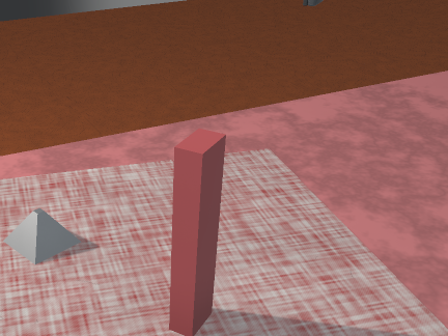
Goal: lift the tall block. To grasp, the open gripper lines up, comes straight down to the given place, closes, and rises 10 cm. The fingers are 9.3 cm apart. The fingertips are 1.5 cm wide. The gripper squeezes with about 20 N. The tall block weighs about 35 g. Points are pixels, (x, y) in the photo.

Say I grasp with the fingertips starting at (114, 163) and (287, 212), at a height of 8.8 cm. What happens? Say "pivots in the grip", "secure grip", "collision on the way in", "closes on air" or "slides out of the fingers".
secure grip
